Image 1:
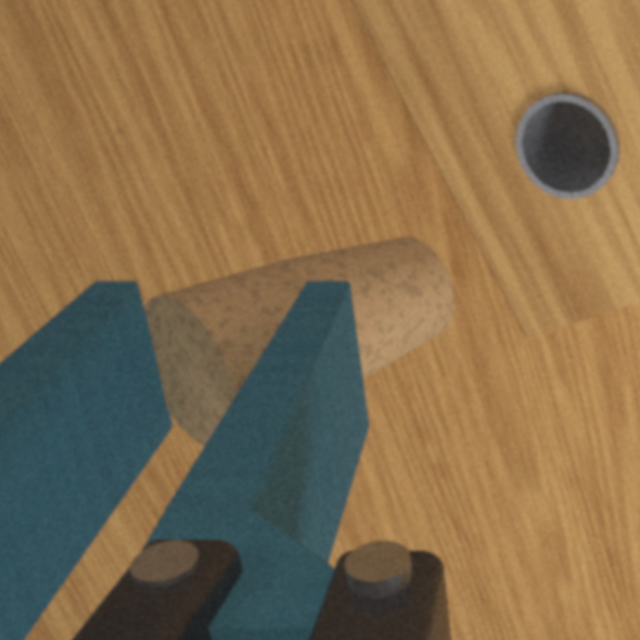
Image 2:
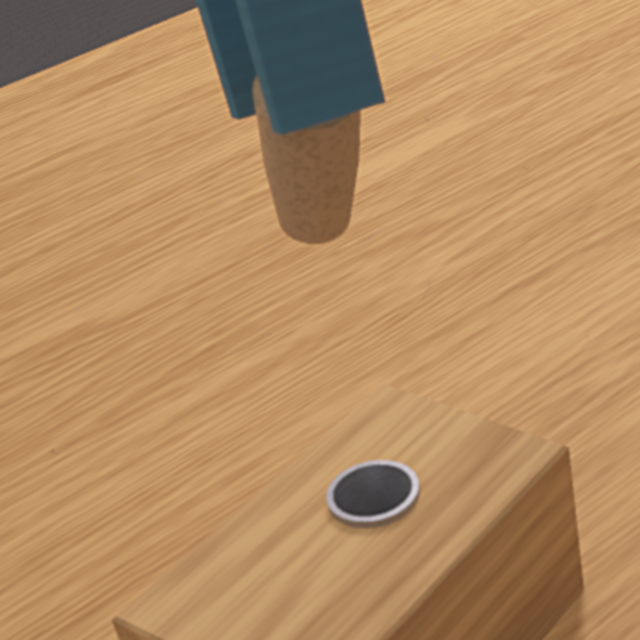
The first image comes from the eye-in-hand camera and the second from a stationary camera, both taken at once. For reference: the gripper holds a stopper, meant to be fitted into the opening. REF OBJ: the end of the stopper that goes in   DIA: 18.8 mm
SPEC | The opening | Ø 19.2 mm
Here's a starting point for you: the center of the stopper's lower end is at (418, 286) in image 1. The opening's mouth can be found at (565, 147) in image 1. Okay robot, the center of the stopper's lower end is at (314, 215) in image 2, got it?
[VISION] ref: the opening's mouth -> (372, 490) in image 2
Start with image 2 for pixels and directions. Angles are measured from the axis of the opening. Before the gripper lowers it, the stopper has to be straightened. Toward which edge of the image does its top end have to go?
Left
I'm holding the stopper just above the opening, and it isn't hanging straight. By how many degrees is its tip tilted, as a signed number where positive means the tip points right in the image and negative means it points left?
-6°
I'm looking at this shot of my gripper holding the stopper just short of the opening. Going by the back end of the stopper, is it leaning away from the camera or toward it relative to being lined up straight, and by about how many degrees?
Toward the camera, 23°
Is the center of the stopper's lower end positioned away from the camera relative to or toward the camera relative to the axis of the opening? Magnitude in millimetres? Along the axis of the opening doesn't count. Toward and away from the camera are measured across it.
0.0 mm
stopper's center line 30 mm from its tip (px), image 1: (239, 354)
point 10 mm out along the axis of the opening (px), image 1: (551, 161)
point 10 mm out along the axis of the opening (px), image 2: (365, 457)
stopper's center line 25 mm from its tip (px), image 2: (310, 133)
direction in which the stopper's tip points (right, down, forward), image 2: [-0.10, 0.54, 0.84]
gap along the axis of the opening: 74.8 mm
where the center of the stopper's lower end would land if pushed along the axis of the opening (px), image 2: (372, 489)
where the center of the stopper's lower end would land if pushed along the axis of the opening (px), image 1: (565, 148)
